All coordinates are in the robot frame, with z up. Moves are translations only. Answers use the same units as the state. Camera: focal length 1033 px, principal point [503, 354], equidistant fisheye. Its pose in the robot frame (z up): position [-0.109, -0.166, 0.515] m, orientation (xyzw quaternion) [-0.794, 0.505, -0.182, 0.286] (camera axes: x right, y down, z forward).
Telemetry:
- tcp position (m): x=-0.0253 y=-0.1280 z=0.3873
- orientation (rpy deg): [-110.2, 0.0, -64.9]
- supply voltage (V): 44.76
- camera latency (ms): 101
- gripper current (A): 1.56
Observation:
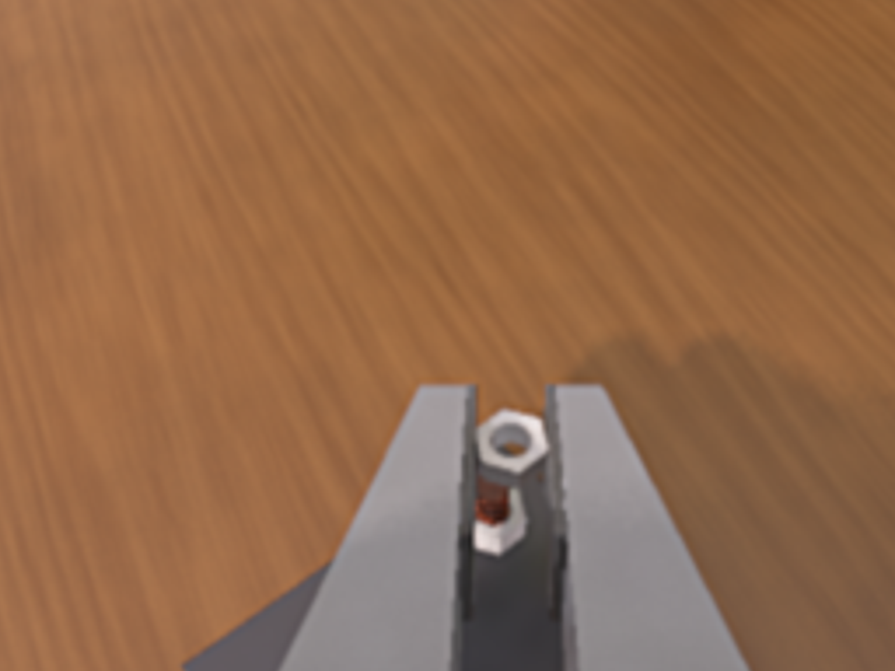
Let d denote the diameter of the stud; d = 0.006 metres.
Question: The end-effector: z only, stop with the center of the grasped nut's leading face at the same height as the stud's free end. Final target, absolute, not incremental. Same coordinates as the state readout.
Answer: x=-0.0253 y=-0.1280 z=0.3790
